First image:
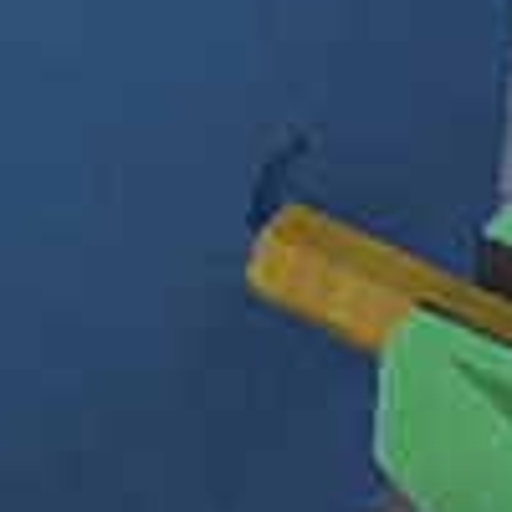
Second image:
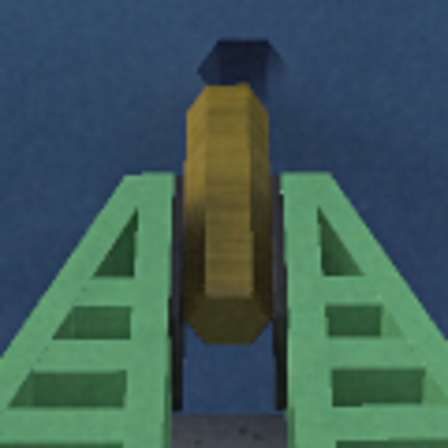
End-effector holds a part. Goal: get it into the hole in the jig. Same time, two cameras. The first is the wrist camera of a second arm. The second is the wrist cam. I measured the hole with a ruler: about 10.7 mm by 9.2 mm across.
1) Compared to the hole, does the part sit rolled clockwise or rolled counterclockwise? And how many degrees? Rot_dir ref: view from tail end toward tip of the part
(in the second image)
0°

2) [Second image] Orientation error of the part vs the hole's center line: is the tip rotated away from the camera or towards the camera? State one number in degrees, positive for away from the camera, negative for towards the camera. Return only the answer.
0

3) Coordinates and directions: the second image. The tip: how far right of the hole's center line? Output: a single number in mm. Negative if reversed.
-1.8

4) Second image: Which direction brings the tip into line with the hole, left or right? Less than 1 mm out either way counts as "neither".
Right

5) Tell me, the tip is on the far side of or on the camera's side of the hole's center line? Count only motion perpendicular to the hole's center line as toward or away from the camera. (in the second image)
Far side
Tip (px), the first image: x=269, y=246
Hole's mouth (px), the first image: x=281, y=188
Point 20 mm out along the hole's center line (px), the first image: x=482, y=283
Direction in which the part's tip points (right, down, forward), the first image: [-0.81, -0.35, 0.47]
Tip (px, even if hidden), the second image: x=227, y=108
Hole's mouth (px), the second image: x=243, y=71
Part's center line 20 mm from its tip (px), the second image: x=228, y=241
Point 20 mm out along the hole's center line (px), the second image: x=243, y=202
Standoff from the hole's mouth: 0.2 mm
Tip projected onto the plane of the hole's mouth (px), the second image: x=227, y=107
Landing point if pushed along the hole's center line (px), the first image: x=267, y=245
